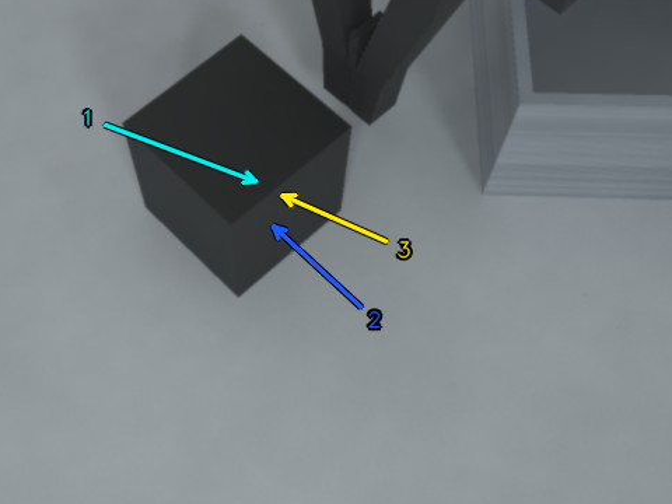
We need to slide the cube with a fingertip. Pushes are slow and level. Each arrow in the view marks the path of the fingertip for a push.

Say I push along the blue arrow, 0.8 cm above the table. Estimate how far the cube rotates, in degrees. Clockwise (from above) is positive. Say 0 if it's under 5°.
0
